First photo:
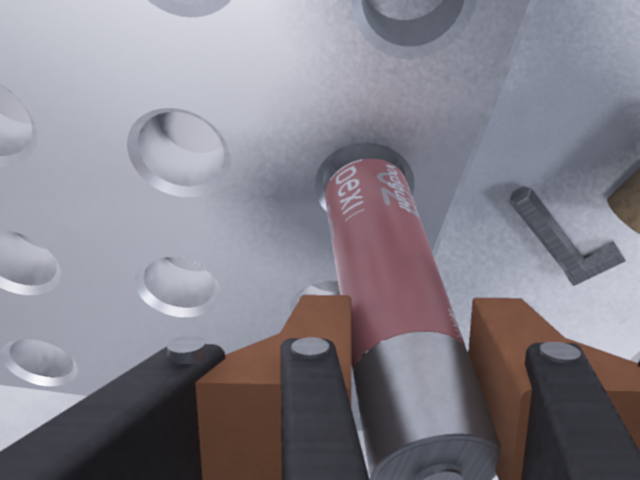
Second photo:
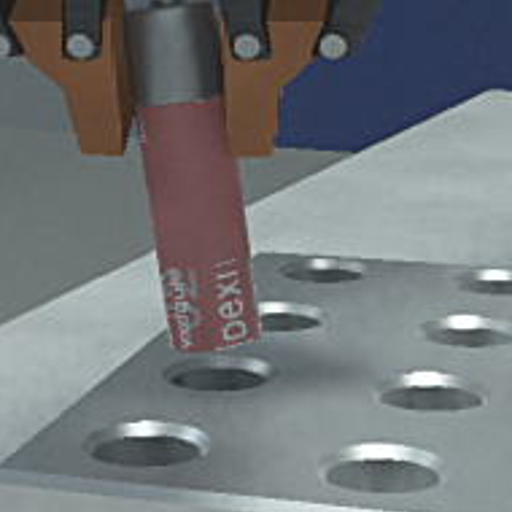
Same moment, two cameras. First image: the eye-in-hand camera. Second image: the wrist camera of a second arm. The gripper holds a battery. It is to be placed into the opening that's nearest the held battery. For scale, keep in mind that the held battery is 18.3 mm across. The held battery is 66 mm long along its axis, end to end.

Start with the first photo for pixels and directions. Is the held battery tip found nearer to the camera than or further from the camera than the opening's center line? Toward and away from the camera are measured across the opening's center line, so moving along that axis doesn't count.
Nearer
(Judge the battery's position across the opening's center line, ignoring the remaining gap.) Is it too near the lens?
Yes
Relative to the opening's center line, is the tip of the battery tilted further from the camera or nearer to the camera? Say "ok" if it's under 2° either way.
ok
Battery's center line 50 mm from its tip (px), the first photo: [414, 381]
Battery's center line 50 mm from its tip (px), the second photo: [179, 85]
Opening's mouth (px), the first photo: [364, 186]
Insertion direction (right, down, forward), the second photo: [0.02, 0.93, 0.37]
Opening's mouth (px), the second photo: [219, 373]
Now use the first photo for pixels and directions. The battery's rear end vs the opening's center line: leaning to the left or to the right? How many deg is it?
Right, 8°
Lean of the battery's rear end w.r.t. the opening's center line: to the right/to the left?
Right
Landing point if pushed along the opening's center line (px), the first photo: [365, 173]
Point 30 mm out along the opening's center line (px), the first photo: [366, 273]
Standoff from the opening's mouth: 8.1 mm
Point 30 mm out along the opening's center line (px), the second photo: [218, 226]
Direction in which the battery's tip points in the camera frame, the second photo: [0.15, 0.93, 0.34]
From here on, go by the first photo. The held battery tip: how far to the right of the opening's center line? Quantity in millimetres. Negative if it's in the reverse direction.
0.3
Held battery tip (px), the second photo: [216, 339]
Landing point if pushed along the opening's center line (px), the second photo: [216, 378]
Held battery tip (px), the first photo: [366, 193]
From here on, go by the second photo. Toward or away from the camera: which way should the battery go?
Away from the camera
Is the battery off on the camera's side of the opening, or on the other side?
the camera's side
